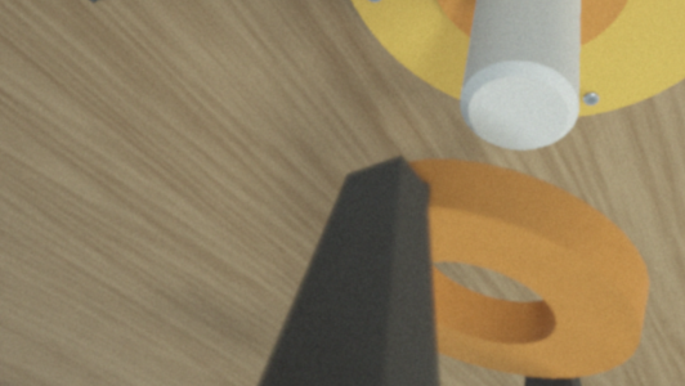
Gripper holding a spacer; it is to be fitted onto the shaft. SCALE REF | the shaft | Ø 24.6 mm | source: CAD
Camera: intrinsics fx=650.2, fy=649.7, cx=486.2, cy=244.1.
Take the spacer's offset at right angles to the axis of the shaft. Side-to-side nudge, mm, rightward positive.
2 mm
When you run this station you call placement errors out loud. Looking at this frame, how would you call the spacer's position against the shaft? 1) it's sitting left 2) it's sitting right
1
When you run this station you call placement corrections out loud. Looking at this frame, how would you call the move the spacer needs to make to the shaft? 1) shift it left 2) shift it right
2
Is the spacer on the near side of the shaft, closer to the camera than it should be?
Yes
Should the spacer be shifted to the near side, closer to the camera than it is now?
No
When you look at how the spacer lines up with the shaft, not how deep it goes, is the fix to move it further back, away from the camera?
Yes
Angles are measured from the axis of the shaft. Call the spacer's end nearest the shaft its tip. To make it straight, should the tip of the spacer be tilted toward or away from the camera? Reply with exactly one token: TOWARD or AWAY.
AWAY
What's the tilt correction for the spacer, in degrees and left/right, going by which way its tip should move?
11° left
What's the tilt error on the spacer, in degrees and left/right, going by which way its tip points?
11° right
